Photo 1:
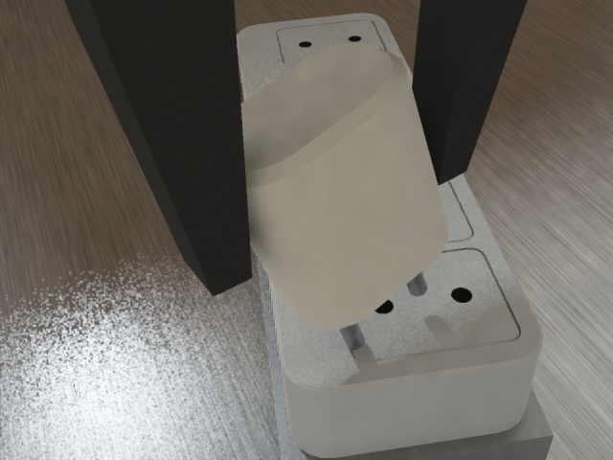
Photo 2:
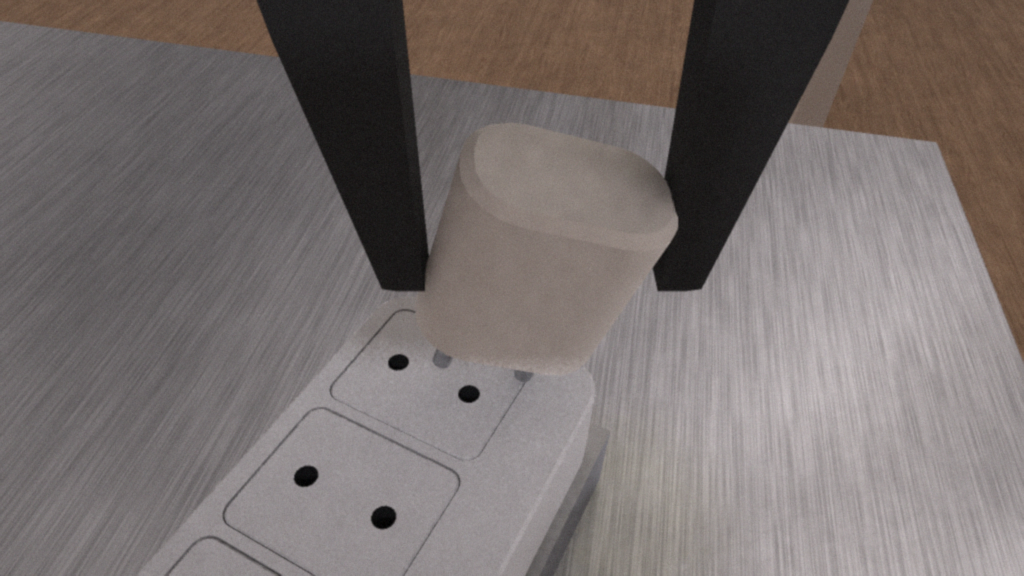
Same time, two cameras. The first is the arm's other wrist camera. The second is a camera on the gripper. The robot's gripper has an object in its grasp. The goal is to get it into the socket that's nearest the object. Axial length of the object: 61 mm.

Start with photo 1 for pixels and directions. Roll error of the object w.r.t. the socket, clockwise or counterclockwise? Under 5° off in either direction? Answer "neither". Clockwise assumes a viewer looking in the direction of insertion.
counterclockwise
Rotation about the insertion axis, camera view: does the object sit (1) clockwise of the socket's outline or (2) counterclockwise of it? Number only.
2
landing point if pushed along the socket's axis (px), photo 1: (387, 324)
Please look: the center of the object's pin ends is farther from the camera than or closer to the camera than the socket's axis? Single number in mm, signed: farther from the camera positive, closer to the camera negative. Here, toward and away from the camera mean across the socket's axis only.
-8.3
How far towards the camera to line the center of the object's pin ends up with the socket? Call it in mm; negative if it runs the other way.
-8.3
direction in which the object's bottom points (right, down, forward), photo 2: [-0.28, 0.59, 0.75]
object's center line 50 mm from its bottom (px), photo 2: (553, 222)
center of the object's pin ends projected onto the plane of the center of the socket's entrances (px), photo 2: (482, 376)
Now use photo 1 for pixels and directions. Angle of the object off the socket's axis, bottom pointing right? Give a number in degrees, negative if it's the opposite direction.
+14.8
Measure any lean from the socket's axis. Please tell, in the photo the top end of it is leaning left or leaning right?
left
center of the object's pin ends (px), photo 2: (482, 368)
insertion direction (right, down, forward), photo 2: [-0.03, 0.70, 0.71]
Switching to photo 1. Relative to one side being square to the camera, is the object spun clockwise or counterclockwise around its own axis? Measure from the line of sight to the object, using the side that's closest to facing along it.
counterclockwise
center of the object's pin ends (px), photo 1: (387, 316)
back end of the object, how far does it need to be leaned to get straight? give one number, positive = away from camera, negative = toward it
+5.9°
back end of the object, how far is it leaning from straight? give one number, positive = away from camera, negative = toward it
-5.9°
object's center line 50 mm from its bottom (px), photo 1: (320, 152)
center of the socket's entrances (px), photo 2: (433, 377)
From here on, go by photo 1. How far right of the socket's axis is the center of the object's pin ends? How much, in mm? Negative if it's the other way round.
-7.7
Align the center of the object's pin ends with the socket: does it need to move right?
yes
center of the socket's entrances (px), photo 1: (422, 300)
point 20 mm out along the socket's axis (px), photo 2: (428, 319)
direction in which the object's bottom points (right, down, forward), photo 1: [0.32, 0.67, 0.67]
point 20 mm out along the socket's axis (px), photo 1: (427, 238)
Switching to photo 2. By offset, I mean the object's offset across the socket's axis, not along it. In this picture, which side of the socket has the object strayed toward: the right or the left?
It has strayed toward the right.
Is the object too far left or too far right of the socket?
right
